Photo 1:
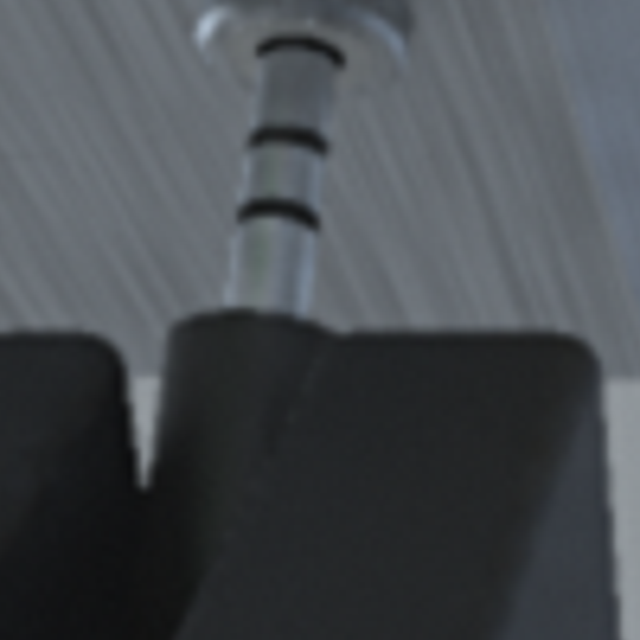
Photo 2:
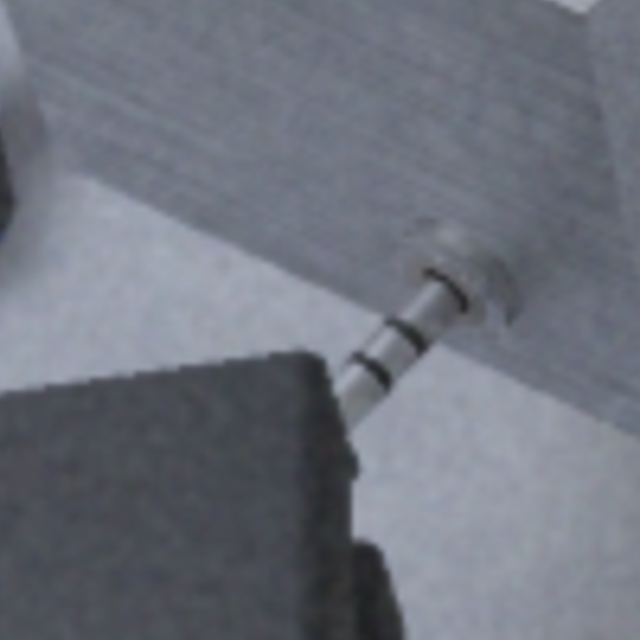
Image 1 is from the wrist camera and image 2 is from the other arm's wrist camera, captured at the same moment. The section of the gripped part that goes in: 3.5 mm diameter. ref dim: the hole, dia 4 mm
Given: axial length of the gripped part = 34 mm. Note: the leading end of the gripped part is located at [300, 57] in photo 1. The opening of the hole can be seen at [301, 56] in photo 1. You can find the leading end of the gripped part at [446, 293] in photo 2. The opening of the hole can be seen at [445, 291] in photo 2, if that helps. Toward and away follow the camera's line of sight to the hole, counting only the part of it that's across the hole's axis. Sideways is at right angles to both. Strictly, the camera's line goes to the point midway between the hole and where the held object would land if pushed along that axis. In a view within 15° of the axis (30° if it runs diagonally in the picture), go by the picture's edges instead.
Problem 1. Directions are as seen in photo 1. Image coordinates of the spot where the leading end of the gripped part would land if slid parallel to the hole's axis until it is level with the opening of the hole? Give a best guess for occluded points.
[300, 54]

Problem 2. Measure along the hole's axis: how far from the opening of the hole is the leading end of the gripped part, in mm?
0.2 mm

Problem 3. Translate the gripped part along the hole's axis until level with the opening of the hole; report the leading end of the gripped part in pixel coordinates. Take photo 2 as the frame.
[447, 292]

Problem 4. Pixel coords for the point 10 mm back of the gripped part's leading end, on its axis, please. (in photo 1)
[272, 264]

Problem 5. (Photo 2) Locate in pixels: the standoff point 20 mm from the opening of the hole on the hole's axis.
[247, 499]

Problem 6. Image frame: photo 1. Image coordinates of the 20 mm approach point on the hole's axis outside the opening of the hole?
[246, 480]

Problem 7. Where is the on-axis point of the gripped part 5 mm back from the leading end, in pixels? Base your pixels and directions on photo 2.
[398, 343]

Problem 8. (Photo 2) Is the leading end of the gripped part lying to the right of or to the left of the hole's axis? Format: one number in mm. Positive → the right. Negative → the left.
0.1
